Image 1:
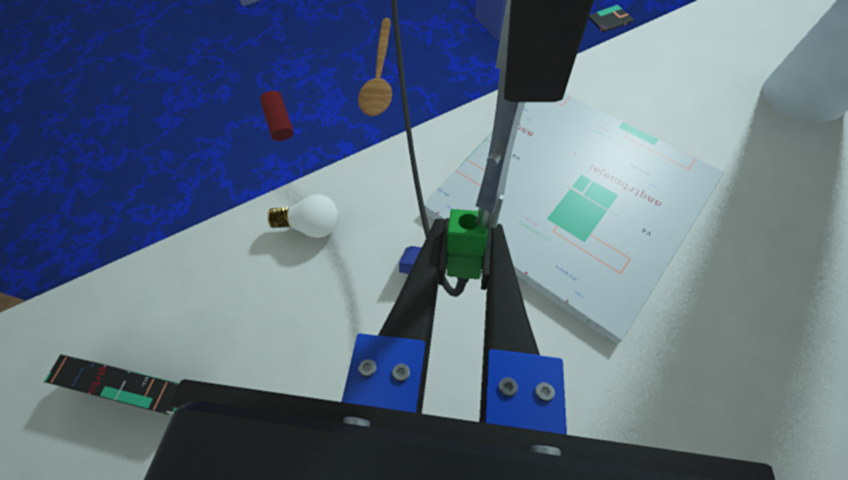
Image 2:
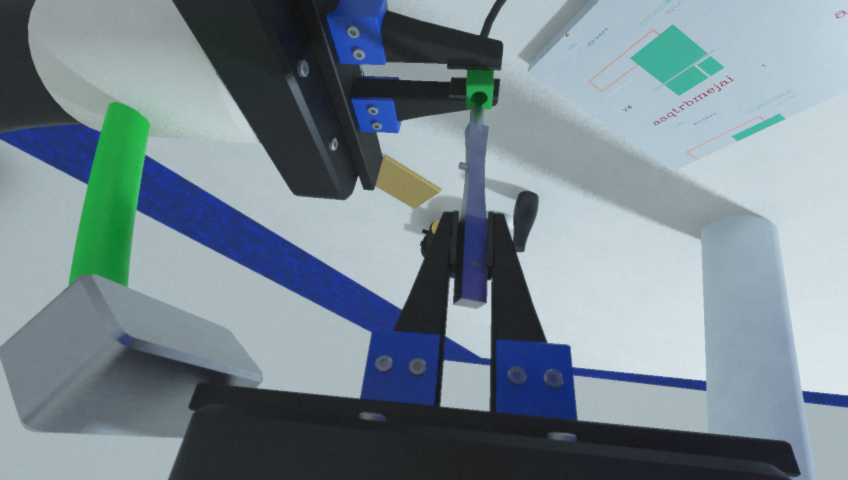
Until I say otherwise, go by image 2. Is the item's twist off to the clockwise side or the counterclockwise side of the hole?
clockwise

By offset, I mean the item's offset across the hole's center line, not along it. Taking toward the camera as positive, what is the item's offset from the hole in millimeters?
-4.5 mm

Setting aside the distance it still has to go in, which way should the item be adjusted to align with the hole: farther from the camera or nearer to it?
Nearer

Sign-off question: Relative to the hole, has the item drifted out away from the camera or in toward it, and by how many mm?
Out away from the camera, 4.5 mm

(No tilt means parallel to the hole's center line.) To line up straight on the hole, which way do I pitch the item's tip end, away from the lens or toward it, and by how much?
Away from the lens, 3°
